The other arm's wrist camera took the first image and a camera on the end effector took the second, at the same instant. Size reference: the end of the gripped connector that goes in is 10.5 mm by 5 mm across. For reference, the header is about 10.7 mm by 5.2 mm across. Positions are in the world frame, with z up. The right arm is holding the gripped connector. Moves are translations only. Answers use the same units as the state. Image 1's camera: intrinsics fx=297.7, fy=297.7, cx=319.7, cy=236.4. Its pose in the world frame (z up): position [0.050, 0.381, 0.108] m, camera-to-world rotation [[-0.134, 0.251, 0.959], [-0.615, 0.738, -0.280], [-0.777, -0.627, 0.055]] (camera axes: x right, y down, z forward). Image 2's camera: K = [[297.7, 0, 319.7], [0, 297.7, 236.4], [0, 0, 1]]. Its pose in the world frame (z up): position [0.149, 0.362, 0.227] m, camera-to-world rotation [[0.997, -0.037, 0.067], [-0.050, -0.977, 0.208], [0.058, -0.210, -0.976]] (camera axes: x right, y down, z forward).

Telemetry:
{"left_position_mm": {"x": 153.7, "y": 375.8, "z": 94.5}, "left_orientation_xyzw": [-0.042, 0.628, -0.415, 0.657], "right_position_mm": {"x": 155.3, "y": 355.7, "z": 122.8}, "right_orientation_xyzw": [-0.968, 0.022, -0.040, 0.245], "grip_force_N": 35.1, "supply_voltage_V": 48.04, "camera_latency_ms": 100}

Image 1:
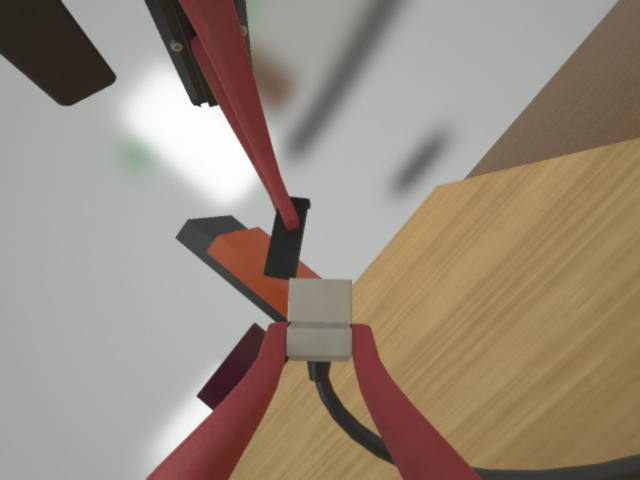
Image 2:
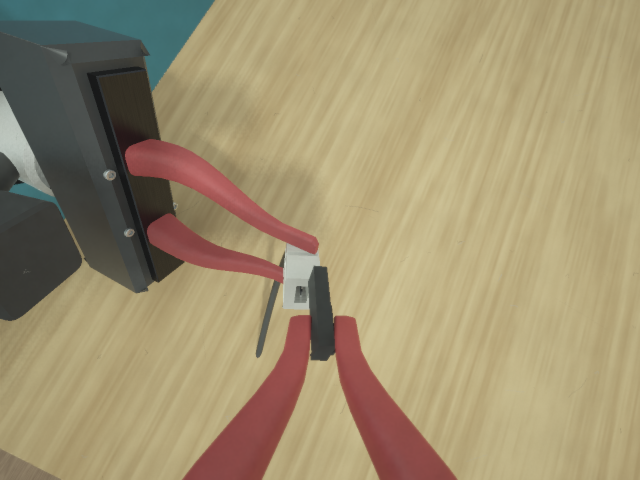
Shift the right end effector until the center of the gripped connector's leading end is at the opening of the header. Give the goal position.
{"x": 149.1, "y": 348.5, "z": 111.2}
